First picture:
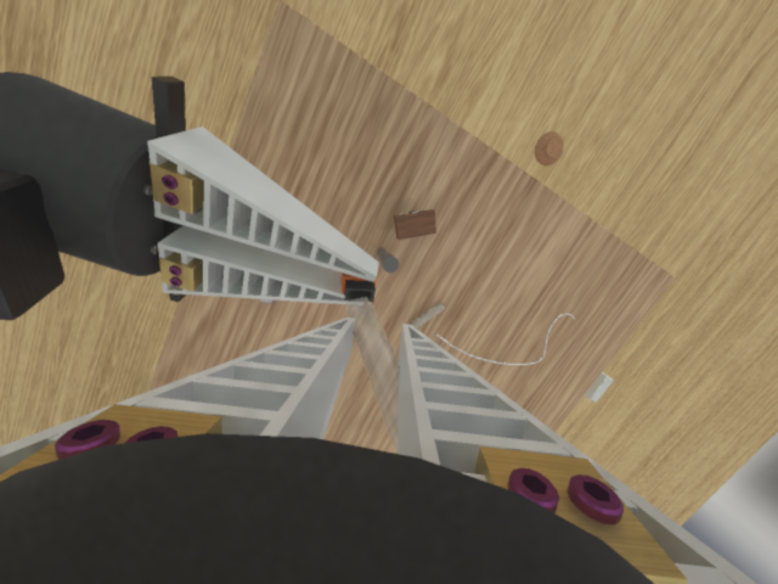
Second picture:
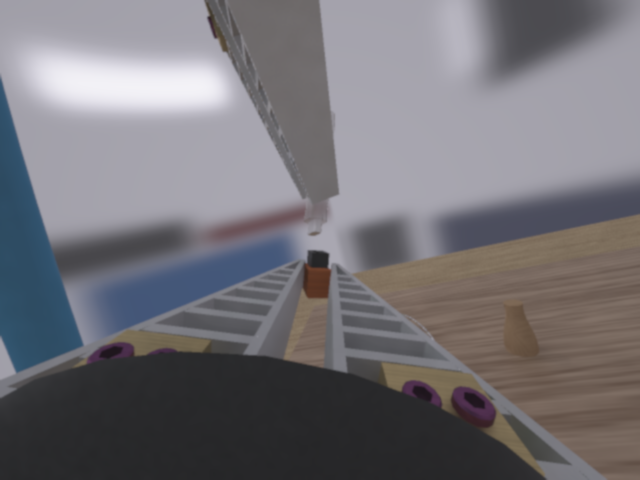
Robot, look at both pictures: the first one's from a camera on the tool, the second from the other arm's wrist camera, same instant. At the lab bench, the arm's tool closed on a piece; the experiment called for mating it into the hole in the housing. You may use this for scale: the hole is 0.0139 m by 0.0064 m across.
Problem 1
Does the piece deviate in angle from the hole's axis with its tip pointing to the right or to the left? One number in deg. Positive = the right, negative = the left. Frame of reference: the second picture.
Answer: -1
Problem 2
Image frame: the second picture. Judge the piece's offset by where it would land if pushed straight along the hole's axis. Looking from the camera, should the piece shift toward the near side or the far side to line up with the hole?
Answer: Far side
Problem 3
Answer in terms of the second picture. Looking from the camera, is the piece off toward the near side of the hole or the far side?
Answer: Near side
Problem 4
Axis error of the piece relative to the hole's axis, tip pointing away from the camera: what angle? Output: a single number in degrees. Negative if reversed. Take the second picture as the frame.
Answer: -13
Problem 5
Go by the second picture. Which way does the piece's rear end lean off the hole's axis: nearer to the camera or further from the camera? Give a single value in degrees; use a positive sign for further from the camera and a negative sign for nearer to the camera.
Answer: 13
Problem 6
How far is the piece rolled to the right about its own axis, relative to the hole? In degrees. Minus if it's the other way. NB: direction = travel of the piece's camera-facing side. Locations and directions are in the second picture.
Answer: 11
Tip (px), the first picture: [356, 302]
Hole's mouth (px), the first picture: [359, 295]
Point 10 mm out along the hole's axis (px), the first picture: [361, 307]
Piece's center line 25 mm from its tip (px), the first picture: [371, 338]
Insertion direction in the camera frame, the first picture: [-0.14, -0.63, 0.77]
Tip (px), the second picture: [314, 233]
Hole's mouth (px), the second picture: [317, 251]
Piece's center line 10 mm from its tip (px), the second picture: [315, 216]
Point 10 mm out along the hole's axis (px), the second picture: [319, 233]
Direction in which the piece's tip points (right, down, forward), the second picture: [-0.09, 0.98, -0.20]
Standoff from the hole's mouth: 9.6 mm
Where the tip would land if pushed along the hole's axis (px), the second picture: [313, 251]
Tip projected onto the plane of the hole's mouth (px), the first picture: [355, 290]
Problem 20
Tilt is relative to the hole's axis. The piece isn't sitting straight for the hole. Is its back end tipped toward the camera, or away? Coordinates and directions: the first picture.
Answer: Away
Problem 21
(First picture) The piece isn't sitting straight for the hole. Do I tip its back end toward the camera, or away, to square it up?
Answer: Toward
